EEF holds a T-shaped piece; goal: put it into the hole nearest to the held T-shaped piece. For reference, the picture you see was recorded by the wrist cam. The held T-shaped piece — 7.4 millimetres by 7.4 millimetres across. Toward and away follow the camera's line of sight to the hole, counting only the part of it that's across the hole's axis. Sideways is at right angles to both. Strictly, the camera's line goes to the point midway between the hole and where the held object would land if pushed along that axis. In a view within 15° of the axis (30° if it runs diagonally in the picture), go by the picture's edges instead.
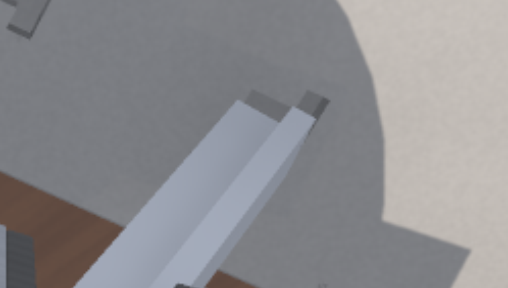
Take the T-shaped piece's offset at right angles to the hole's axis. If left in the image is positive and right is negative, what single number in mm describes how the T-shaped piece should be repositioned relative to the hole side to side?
-1.5 mm

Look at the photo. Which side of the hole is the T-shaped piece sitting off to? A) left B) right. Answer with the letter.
A

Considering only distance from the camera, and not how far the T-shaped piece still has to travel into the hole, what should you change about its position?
Move it farther from the camera

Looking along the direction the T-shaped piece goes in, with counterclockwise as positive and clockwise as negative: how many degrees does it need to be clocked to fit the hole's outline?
-7°

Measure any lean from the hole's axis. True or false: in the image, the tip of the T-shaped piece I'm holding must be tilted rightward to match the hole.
False

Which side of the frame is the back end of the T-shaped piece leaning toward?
Left

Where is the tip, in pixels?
[266, 128]

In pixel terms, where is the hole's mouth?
[278, 116]

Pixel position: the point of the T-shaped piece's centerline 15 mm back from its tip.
[206, 203]

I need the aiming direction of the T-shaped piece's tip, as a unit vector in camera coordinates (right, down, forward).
[0.51, -0.42, 0.75]

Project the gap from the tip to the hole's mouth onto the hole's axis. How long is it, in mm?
6.7 mm

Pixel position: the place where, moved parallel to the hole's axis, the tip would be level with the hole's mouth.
[255, 102]

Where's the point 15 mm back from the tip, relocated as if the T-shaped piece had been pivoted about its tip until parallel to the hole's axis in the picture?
[296, 196]
